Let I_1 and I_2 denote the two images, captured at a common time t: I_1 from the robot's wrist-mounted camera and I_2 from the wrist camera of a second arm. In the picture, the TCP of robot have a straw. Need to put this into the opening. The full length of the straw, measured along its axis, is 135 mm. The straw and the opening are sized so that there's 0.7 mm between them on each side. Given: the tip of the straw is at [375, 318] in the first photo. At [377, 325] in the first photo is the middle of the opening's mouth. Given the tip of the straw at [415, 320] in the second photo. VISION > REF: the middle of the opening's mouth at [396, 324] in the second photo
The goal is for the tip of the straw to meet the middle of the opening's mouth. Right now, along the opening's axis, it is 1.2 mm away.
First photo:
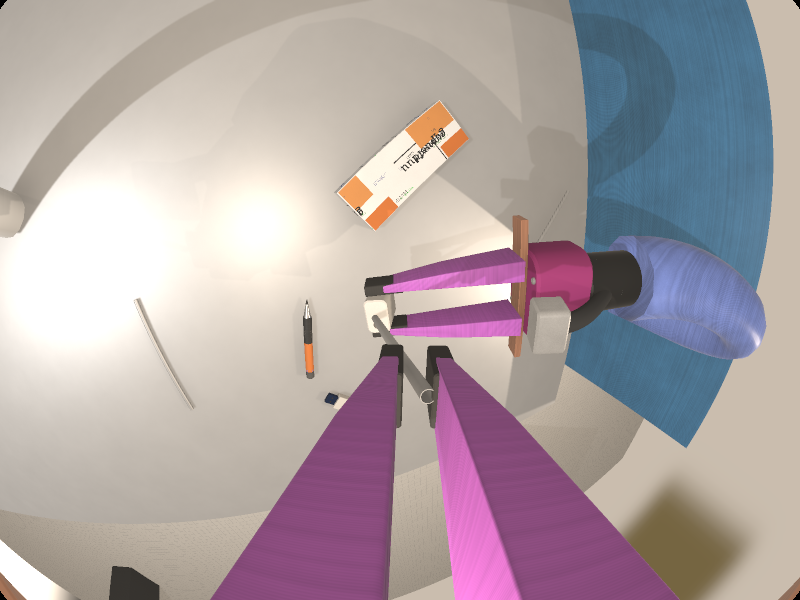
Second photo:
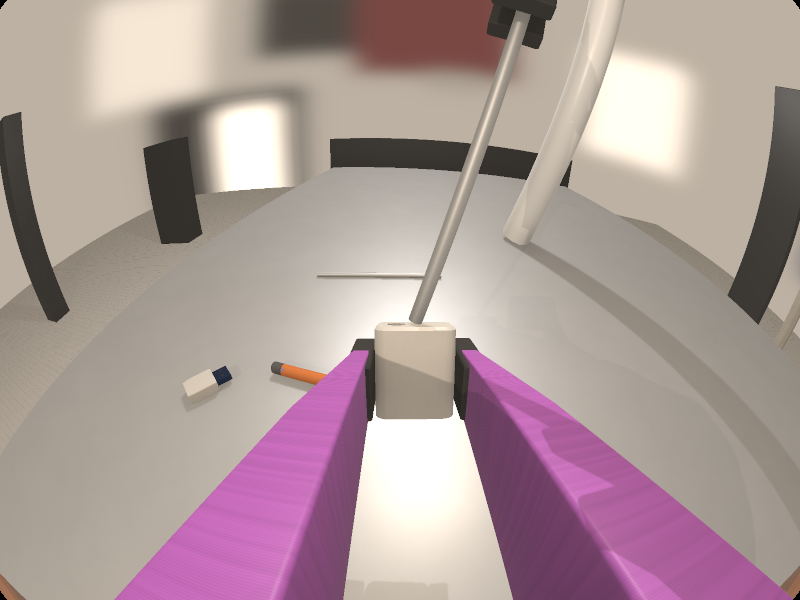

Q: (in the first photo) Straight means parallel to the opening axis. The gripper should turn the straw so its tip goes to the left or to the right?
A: So the tip goes to the right.
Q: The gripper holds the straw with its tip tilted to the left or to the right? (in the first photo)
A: The tip is tilted to the left.
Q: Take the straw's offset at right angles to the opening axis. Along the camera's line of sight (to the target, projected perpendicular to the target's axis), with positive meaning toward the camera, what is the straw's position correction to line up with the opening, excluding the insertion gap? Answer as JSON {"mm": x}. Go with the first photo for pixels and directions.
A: {"mm": -5.6}
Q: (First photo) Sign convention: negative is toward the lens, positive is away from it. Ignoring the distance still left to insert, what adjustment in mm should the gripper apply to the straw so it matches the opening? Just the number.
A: 5.6
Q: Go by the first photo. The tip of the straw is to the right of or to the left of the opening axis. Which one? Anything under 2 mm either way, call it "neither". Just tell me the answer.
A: left
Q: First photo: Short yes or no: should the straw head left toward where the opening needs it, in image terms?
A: No
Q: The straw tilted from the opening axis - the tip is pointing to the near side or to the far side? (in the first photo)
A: far side
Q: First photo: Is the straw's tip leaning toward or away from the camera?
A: It's leaning away from the camera.
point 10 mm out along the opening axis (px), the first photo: [375, 332]
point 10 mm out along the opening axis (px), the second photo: [396, 294]
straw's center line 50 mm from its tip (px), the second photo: [467, 177]
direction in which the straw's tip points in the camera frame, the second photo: [-0.30, 0.88, 0.38]
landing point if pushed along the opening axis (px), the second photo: [415, 323]
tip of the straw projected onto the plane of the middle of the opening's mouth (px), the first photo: [375, 317]
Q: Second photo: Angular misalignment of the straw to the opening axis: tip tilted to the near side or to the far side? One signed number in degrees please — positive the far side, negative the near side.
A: 20
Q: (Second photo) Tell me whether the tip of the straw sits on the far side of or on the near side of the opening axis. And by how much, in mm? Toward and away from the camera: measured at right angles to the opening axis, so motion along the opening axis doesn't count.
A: far side, 0.8 mm
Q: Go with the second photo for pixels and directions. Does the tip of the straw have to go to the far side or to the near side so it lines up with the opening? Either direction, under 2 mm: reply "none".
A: none
